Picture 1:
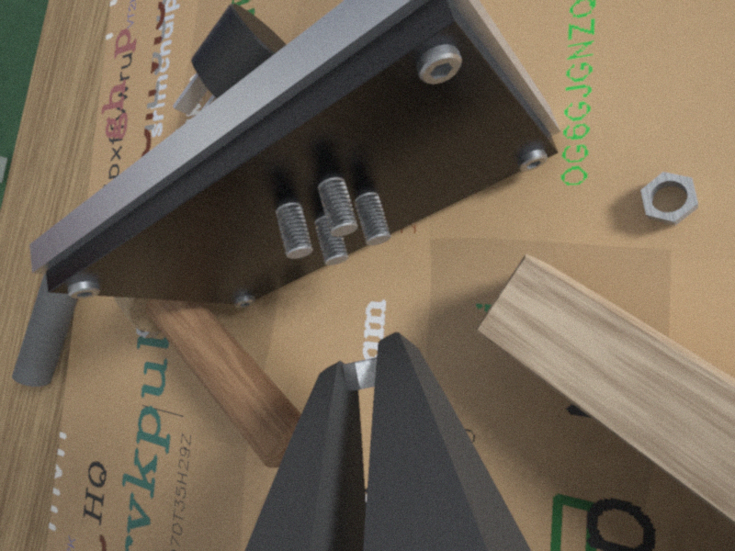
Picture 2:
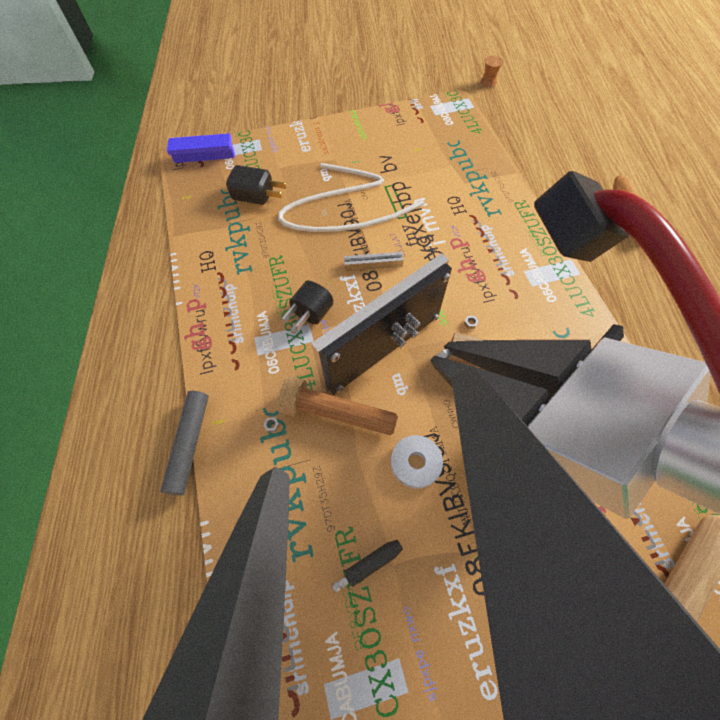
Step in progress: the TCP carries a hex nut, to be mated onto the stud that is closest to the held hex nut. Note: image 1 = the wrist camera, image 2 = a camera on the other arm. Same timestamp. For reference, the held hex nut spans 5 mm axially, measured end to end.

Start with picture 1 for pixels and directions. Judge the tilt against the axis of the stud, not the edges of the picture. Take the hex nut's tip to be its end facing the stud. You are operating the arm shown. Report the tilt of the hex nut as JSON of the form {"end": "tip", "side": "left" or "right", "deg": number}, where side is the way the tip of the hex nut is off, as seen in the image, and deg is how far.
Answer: {"end": "tip", "side": "right", "deg": 4}
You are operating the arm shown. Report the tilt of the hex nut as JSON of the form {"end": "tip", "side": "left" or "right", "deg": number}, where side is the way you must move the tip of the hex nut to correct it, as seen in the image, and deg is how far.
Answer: {"end": "tip", "side": "left", "deg": 4}
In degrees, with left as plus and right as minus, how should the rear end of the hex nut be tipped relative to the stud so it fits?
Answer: -4°
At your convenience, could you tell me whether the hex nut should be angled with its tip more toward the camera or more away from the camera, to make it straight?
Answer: Away
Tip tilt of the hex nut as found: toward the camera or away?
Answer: As found, the tip is tilted 7° toward the camera.
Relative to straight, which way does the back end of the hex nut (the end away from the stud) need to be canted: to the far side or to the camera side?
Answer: Camera side
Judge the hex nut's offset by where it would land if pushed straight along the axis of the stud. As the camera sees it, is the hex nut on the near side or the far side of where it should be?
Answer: the far side
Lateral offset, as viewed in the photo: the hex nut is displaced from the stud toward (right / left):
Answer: Left
